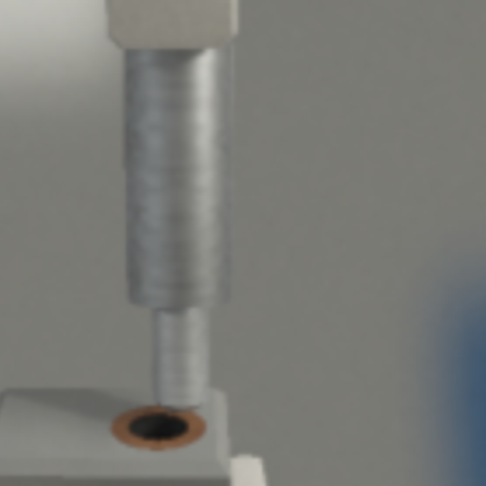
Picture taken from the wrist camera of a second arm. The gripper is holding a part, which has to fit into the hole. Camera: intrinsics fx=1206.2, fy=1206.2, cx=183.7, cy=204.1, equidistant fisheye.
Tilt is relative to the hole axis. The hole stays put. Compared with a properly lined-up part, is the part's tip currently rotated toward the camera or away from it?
The tip is rotated 10° toward the camera.

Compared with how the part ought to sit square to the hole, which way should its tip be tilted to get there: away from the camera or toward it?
Away from the camera

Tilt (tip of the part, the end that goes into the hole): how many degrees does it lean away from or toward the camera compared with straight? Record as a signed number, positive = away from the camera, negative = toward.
-10°

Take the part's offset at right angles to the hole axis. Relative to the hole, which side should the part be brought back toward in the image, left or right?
Left

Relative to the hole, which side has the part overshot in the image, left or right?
Right

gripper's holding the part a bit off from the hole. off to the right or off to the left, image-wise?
to the right
